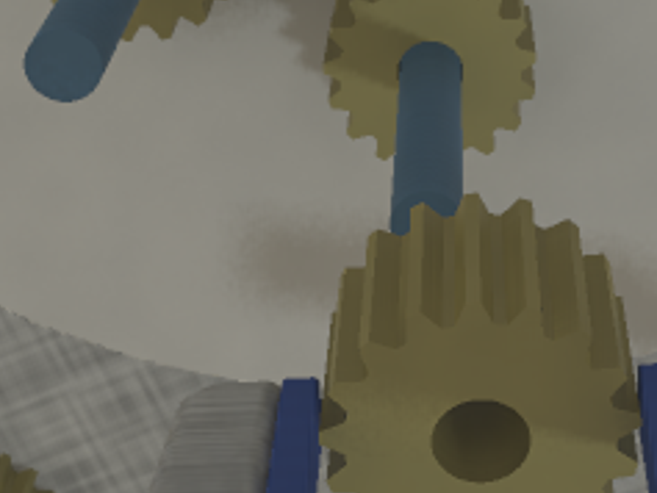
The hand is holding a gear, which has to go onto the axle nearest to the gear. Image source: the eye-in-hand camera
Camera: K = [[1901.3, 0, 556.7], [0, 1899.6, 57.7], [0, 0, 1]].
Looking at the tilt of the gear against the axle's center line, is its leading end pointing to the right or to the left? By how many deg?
0°
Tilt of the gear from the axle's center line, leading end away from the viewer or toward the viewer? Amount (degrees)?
4° toward
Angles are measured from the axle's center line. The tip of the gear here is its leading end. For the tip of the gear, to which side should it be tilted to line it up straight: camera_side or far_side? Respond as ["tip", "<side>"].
["tip", "far_side"]
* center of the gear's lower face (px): (478, 322)
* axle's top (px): (427, 225)
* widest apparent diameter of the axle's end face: 74 px
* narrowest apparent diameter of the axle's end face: 67 px
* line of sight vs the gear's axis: 32°
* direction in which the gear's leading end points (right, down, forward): [-0.05, -0.40, 0.91]
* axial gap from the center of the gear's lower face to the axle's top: 16.7 mm
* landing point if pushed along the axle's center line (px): (474, 221)
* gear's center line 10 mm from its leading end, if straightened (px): (480, 395)
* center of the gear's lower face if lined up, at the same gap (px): (424, 326)
